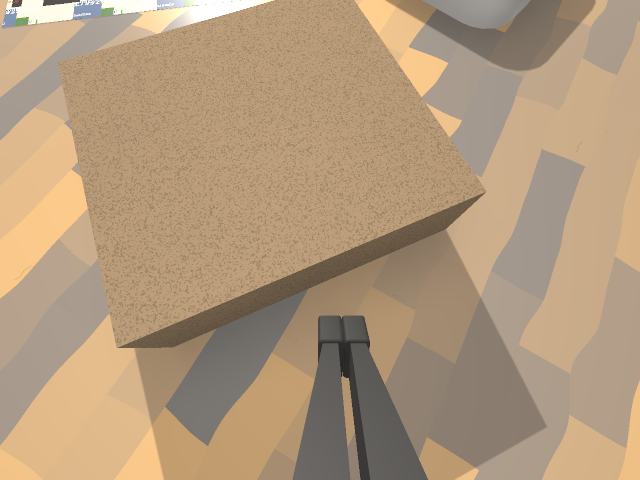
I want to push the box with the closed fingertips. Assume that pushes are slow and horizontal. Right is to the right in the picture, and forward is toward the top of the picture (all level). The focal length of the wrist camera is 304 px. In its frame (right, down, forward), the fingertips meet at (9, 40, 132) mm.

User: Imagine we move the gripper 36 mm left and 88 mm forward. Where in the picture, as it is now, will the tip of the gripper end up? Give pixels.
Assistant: (268, 159)

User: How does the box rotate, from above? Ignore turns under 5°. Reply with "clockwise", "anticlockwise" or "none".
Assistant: none

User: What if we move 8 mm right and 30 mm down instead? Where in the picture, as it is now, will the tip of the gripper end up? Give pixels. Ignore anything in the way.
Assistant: (351, 335)

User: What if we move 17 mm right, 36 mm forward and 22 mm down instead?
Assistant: (367, 264)

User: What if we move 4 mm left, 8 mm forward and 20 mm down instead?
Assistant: (329, 318)

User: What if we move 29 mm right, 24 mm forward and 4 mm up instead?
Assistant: (405, 277)
